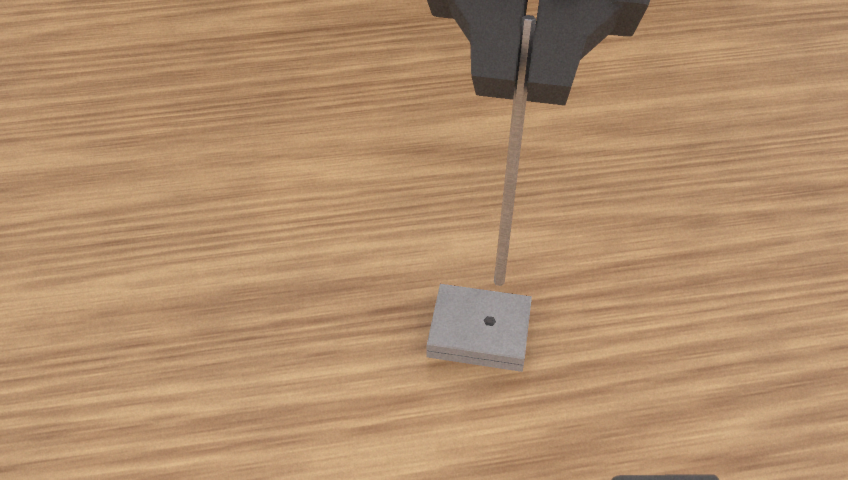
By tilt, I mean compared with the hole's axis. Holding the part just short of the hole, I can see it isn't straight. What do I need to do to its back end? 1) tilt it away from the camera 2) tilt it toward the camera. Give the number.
2
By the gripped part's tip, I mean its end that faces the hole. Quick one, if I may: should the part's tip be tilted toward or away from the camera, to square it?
Away
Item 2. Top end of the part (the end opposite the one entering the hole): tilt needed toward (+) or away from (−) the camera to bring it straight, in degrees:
9°
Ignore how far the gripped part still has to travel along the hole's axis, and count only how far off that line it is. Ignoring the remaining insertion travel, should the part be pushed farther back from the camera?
Yes.
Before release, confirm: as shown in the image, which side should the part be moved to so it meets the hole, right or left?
Left
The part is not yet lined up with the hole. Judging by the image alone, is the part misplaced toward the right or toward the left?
Toward the right
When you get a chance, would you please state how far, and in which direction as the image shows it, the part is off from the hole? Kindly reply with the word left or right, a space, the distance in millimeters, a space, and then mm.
right 1.6 mm
